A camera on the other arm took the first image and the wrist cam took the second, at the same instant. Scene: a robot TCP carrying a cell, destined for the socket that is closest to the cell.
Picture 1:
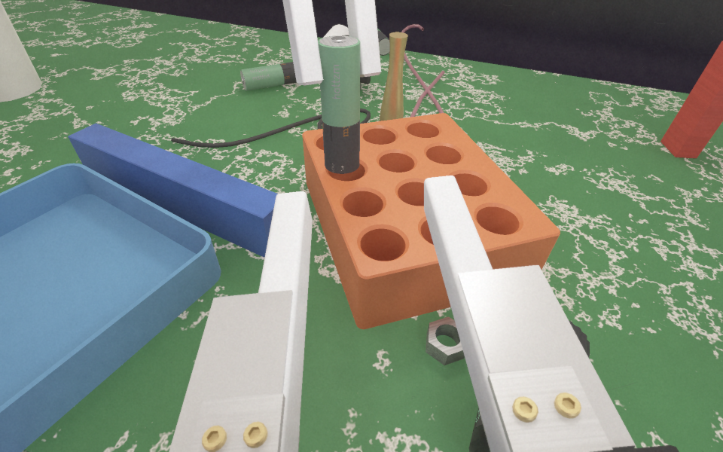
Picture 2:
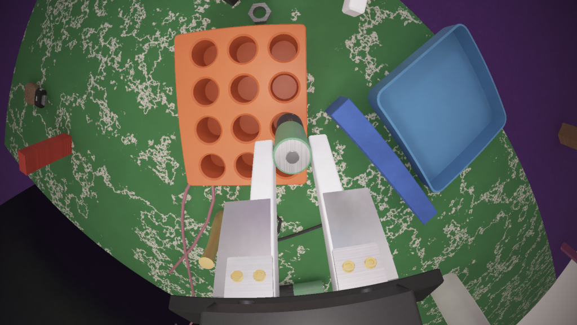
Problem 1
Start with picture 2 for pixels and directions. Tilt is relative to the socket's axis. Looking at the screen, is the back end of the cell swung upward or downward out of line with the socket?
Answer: downward

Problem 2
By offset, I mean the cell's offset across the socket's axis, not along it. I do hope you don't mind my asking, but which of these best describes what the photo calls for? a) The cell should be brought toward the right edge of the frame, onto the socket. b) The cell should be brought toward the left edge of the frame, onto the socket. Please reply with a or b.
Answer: b

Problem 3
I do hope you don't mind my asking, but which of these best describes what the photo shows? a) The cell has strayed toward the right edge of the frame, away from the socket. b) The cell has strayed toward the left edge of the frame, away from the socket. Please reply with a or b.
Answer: a

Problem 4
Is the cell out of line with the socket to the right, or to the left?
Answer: right

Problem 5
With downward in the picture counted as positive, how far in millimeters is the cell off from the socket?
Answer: -2.4 mm

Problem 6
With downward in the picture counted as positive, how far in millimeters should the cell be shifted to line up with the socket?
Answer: +2.4 mm
